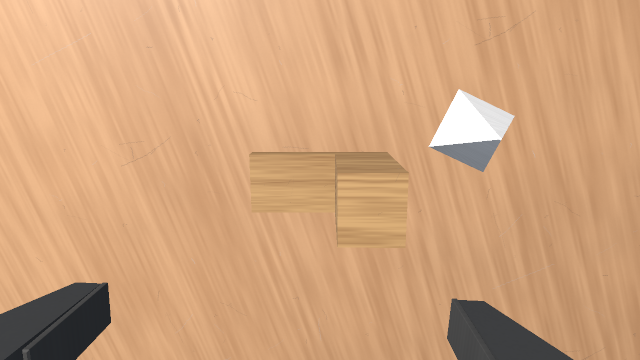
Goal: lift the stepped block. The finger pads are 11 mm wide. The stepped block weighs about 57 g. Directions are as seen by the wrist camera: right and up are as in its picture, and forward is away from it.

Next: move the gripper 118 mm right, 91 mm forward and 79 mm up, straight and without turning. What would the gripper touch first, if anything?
Nothing

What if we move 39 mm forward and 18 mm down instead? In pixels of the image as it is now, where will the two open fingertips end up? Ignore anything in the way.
[168, 317] and [412, 328]

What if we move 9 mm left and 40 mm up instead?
[75, 145] and [413, 160]

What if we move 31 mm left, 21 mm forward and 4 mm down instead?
[47, 292] and [327, 305]

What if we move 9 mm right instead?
[145, 302] and [484, 318]
